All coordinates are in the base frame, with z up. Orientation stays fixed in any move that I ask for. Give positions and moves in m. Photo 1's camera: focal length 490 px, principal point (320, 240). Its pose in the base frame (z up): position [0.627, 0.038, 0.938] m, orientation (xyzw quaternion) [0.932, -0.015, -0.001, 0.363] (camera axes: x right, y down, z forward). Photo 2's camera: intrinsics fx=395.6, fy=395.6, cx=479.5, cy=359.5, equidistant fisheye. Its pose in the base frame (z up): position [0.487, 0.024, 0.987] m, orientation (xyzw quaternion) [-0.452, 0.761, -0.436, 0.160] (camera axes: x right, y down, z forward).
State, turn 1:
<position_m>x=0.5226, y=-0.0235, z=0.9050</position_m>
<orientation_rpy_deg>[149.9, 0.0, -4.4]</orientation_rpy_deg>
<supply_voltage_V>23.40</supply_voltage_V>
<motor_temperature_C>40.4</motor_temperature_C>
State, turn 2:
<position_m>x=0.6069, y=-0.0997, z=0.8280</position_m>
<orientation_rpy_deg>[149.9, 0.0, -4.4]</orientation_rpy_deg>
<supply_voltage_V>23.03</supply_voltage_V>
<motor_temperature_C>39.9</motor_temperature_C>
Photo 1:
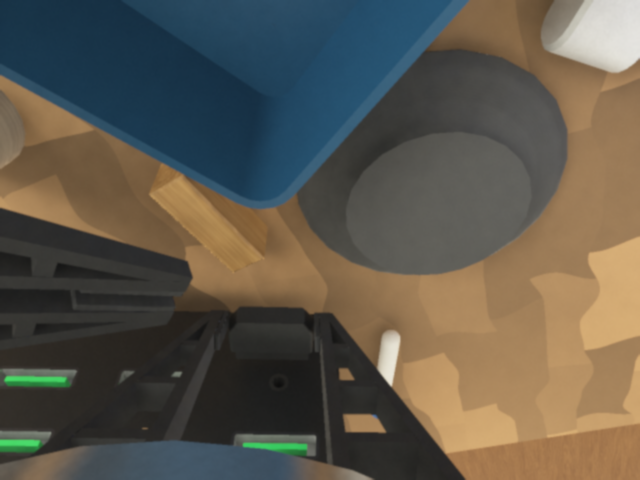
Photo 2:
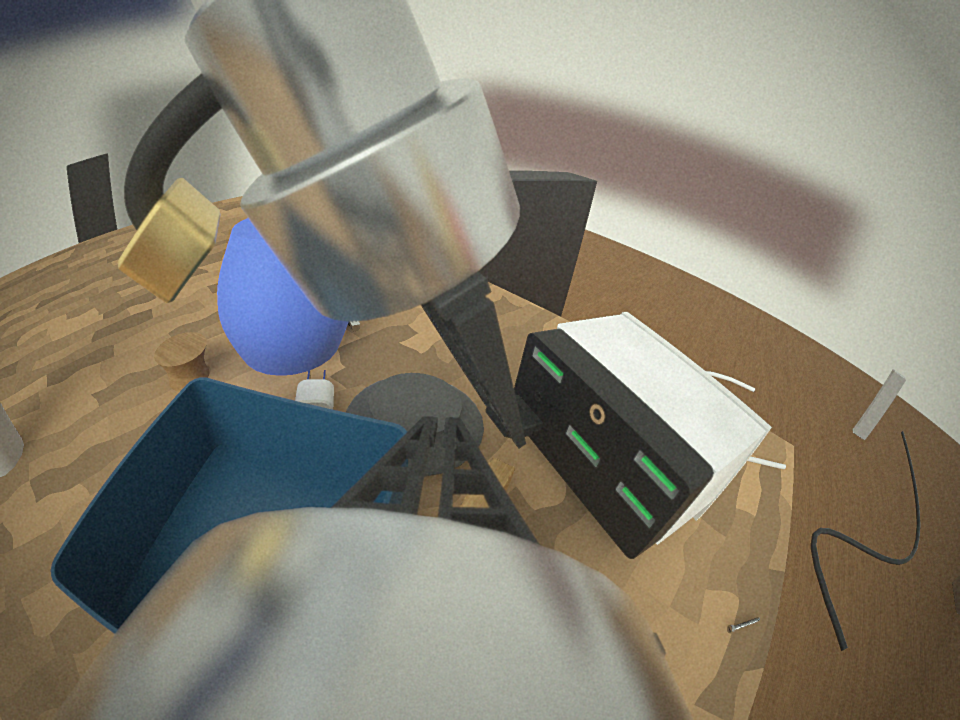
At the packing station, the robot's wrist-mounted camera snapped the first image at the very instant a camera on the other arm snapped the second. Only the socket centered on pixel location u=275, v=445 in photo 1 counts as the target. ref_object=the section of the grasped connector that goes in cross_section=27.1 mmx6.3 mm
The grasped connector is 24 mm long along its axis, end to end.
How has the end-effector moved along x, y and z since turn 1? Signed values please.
x=0.0843, y=-0.0762, z=-0.0770
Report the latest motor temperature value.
39.9 C
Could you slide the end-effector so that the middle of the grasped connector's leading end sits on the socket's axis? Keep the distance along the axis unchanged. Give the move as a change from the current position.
x=0.0027, y=-0.0002, z=0.0332
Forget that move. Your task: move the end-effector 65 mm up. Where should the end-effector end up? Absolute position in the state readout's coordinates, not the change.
x=0.6069, y=-0.0997, z=0.8930
